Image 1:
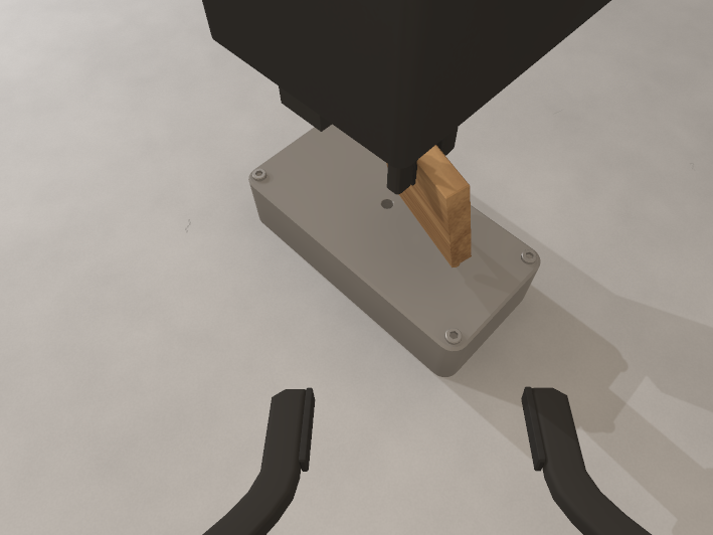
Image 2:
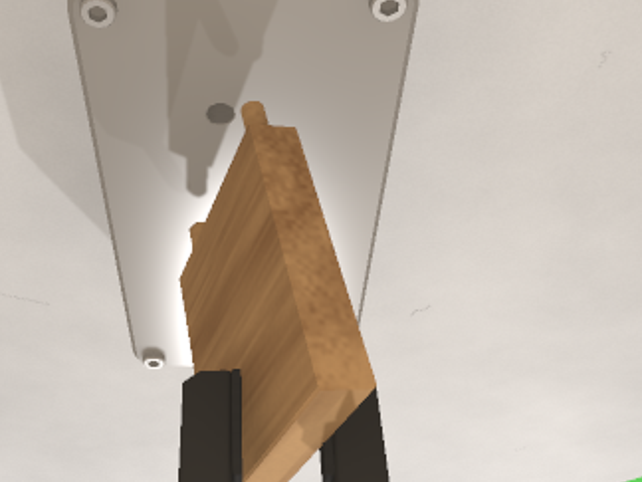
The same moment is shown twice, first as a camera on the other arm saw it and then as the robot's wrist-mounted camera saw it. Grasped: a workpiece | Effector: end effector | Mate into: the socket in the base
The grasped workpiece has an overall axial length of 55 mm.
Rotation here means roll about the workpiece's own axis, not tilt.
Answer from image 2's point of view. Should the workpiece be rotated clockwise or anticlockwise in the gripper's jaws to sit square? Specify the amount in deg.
anticlockwise, 18°
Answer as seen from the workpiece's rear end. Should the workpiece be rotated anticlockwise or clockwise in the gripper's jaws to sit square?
anticlockwise
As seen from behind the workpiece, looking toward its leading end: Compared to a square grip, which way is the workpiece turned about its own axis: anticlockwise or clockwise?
clockwise
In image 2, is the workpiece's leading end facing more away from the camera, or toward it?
away
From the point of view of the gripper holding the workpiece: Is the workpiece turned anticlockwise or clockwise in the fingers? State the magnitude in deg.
clockwise, 18°
